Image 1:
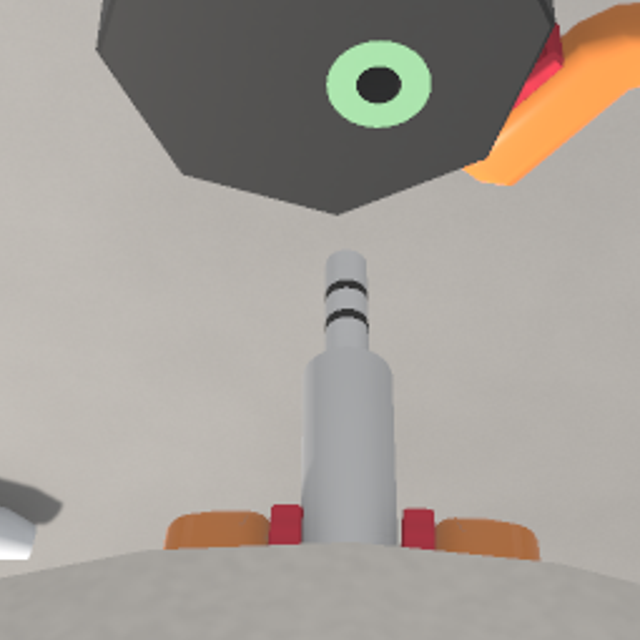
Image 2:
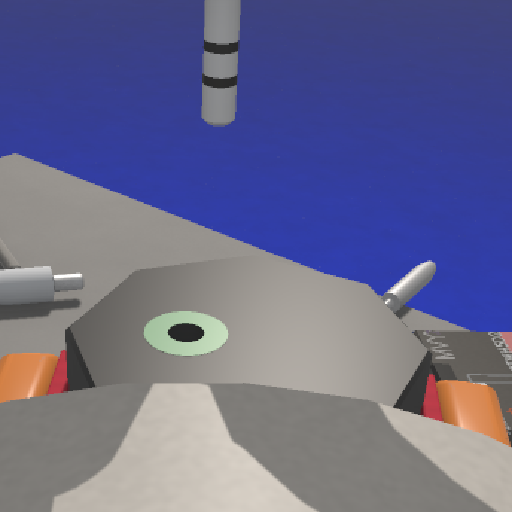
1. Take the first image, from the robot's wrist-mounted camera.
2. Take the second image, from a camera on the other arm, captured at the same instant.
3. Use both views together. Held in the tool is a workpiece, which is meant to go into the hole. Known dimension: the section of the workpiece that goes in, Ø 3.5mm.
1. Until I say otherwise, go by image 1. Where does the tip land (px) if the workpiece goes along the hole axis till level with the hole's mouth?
[345, 81]

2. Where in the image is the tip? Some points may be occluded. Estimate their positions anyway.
[346, 261]

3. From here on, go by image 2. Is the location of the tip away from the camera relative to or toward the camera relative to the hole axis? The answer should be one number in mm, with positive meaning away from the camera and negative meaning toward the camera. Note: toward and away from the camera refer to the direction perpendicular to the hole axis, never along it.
1.7

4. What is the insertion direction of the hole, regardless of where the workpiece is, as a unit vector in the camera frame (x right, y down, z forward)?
[-0.03, 0.84, 0.55]

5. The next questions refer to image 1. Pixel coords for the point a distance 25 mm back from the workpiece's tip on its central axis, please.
[348, 482]

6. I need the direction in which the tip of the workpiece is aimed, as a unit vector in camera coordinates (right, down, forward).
[0.01, -0.77, 0.64]

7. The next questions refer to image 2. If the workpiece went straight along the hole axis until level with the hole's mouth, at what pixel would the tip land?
[209, 326]

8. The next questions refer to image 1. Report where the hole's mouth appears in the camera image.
[378, 84]

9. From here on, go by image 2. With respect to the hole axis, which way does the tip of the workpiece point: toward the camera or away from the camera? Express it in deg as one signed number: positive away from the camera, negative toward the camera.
0

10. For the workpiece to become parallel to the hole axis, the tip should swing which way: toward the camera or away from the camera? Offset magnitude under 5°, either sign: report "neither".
neither

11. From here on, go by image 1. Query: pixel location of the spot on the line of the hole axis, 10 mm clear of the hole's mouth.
[380, 152]

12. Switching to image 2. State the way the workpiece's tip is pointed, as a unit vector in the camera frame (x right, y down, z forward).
[-0.02, 0.84, 0.55]

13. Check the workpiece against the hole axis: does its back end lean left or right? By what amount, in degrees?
0°

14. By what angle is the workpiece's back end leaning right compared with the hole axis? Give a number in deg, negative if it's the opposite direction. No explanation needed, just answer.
0

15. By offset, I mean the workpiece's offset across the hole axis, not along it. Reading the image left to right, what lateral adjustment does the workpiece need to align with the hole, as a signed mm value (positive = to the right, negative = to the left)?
-2.7 mm

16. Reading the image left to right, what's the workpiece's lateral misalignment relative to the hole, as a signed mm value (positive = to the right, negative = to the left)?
+2.7 mm

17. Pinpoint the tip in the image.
[218, 121]

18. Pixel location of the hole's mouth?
[186, 333]

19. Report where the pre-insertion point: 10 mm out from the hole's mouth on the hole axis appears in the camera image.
[188, 256]

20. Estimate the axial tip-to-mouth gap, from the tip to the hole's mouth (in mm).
25.1 mm

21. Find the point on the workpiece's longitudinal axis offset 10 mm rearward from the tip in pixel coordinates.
[221, 25]
